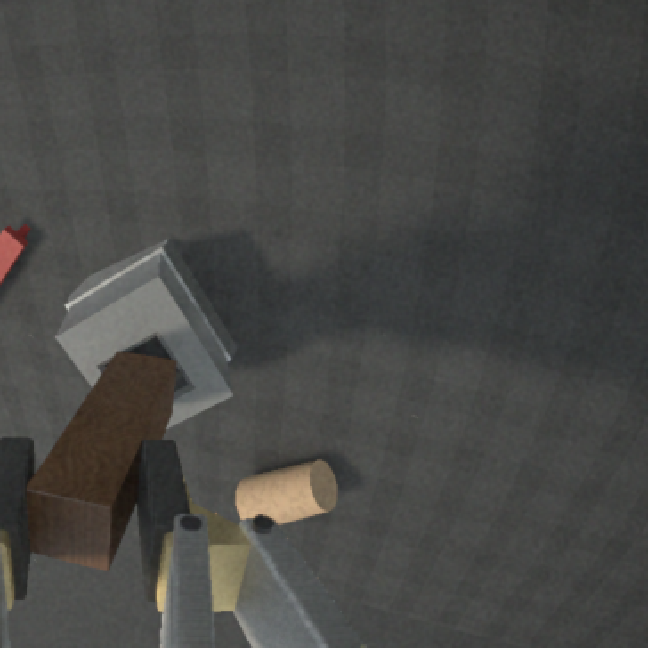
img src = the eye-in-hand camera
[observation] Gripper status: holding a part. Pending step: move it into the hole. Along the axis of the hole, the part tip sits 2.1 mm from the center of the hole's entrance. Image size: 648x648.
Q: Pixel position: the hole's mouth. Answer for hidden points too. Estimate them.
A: (146, 377)

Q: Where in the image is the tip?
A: (145, 382)

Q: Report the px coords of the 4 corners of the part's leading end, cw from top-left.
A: (117, 350), (177, 360), (172, 413), (115, 403)

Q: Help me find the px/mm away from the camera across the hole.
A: 2.7

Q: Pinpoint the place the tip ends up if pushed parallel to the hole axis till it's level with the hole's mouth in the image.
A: (145, 379)

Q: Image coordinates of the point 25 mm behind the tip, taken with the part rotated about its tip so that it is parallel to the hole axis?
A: (141, 421)

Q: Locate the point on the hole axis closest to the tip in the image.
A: (146, 379)

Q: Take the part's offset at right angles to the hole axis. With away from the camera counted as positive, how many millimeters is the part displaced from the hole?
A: 1 mm

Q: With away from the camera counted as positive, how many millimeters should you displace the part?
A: -1 mm

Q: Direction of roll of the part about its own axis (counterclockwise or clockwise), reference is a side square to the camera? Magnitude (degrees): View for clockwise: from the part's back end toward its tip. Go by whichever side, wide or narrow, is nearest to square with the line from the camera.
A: 21° counterclockwise

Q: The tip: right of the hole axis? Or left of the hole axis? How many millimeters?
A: 0 mm

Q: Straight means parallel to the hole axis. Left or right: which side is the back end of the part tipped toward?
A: Left

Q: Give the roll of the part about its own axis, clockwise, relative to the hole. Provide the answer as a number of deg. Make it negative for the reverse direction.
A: 35

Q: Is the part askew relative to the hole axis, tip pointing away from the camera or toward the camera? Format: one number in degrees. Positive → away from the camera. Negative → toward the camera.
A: -1

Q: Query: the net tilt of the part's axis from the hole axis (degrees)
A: 11
